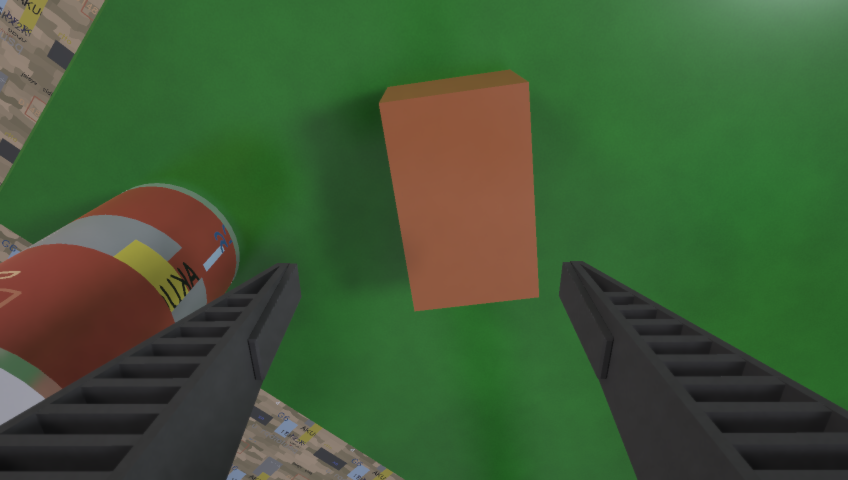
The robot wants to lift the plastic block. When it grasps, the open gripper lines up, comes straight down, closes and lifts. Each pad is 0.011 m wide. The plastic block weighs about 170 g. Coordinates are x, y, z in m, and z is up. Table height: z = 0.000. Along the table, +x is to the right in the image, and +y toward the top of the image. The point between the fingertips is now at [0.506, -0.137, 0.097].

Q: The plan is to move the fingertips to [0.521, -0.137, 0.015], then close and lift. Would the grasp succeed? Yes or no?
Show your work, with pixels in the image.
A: Open fingertips: [379, 187] and [549, 185]
Their height above the table: 0.015 m
Way in: clear.
The fingers overlap it by 0.027 m from their tips.
Width at the pads: 0.053 m
Once gripped, the pads press on it about 5° from head-on.
Weight: about 170 g
Center of mass: [462, 190], 0.001 m horizontally from the middle of where it's gripped
The pads can hold that.
Answer: Yes

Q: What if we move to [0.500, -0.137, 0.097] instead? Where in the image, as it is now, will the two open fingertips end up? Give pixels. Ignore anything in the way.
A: [277, 279] and [537, 278]

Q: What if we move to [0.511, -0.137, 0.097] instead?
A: [317, 280] and [578, 278]
